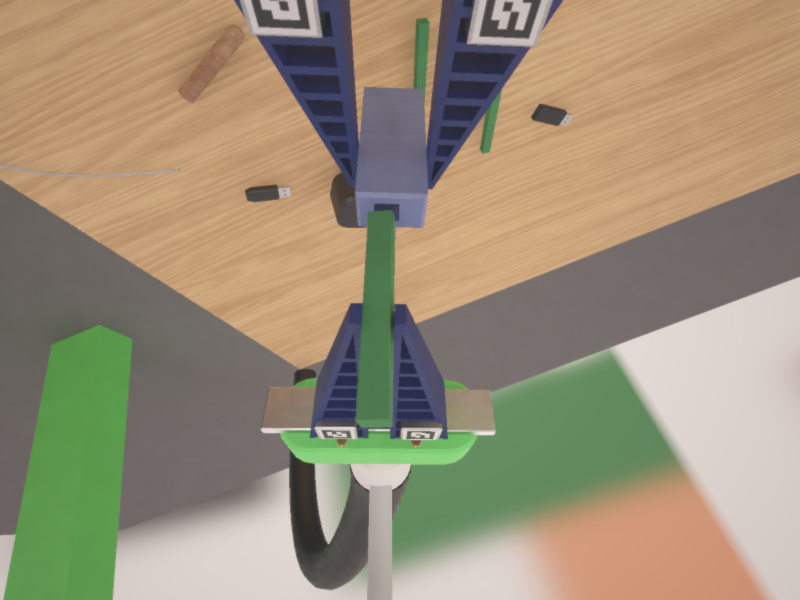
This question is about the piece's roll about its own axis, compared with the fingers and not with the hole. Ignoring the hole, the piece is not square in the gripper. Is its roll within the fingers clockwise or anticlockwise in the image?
Anticlockwise
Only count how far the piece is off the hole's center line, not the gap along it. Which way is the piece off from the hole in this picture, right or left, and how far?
Left, 2 mm
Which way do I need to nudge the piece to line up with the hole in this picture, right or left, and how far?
Right, 2 mm
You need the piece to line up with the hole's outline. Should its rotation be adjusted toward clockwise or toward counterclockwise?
It should be adjusted toward clockwise.
